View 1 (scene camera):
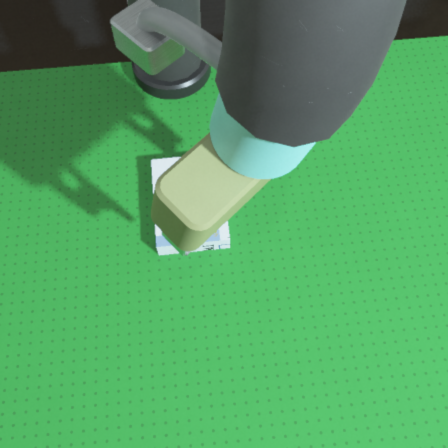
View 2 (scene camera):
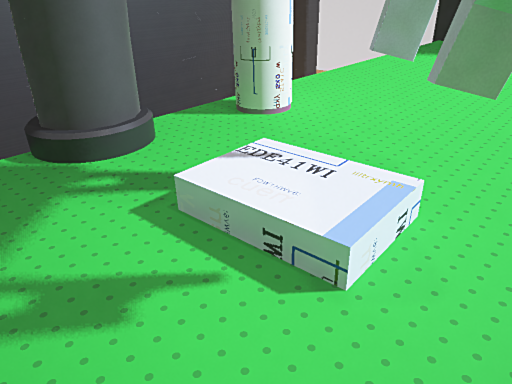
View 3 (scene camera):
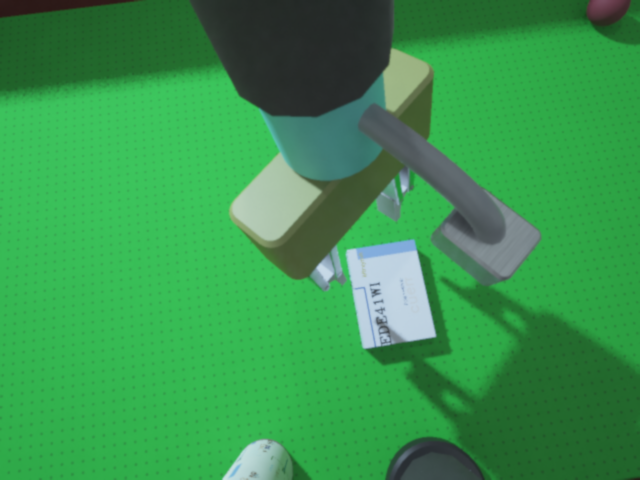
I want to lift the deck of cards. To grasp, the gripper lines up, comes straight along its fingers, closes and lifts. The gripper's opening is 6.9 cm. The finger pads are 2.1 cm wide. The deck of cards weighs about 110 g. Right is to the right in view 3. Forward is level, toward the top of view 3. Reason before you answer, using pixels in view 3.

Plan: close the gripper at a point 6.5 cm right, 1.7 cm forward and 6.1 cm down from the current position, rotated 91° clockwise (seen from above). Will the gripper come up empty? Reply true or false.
Open fingertips: (392, 221) and (445, 263)
Their height above the table: 1.0 cm
Way in: clear.
The fingers overlap it by 0.8 cm from their tips.
They meet a corner or a slope.
That's too steep for friction to hold.
Answer: true
